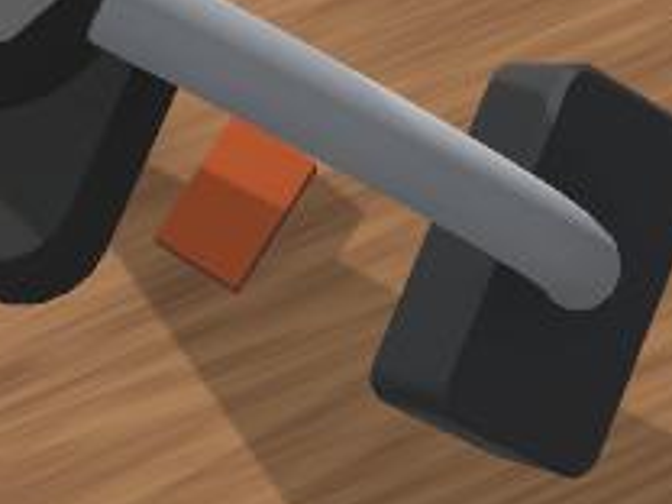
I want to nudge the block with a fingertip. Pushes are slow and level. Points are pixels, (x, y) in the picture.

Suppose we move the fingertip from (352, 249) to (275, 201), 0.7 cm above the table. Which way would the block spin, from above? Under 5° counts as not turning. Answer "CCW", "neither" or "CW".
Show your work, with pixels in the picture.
In the picture, it goes mostly left.
The center of mass is at (236, 203).
The push's line passes above the center of mass.
Pushing left, above the center of mass, turns it counterclockwise.
Answer: CCW
